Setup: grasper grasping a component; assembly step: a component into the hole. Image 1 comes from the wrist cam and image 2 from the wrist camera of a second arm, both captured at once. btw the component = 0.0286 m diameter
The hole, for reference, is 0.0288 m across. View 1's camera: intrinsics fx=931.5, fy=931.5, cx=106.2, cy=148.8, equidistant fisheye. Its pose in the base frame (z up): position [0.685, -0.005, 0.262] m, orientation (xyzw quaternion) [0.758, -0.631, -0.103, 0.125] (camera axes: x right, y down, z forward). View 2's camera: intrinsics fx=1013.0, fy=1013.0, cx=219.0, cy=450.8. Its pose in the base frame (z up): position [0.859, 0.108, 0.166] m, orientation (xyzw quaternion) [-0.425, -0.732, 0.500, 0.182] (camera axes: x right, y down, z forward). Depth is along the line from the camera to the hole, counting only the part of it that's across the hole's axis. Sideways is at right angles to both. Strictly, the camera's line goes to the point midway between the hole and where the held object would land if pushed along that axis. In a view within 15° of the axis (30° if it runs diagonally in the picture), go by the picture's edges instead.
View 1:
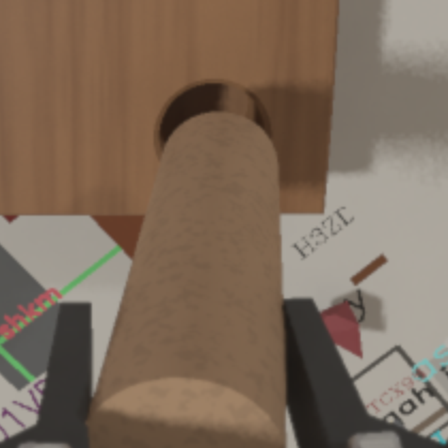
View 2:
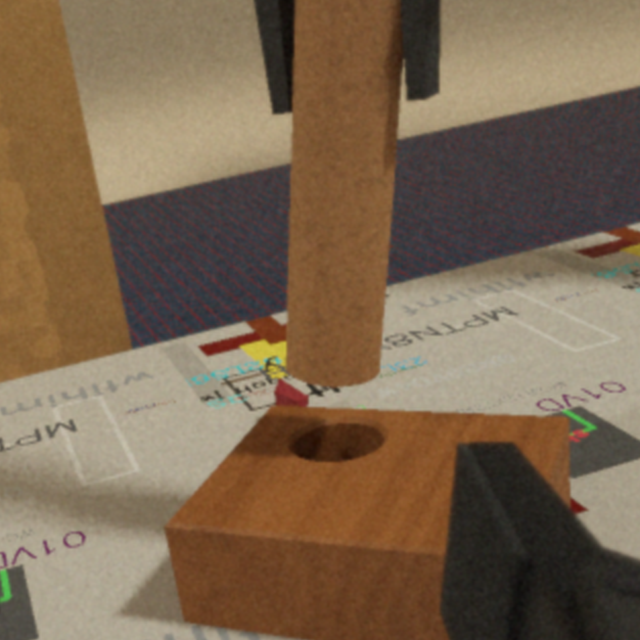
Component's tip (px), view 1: (219, 167)
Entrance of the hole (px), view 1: (212, 136)
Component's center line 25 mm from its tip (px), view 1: (214, 209)
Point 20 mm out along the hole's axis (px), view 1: (221, 161)
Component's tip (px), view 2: (332, 367)
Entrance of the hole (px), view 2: (337, 438)
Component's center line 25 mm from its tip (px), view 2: (336, 288)
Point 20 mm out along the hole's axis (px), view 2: (330, 380)
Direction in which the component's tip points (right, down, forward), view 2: [0.01, 0.88, 0.47]
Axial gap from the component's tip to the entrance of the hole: 24.1 mm
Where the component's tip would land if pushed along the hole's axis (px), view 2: (341, 438)
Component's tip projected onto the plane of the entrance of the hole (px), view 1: (209, 137)

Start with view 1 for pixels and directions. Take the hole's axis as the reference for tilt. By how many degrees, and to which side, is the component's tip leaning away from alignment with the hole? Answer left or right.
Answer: 9 degrees, right

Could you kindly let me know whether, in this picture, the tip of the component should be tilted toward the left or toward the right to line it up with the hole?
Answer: The tip should be tilted toward the left.
